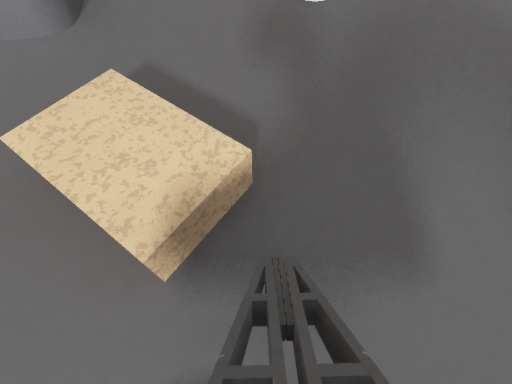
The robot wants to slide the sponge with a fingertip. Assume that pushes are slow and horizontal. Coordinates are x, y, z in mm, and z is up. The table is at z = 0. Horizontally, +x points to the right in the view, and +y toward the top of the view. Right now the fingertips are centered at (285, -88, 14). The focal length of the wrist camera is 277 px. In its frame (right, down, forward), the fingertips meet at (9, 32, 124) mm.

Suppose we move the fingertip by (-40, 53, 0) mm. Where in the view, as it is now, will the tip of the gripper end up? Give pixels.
(199, 167)

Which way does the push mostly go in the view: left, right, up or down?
up

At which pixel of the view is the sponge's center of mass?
(134, 162)

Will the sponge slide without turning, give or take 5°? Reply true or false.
false

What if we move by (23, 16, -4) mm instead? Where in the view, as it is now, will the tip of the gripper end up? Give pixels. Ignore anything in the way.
(321, 234)
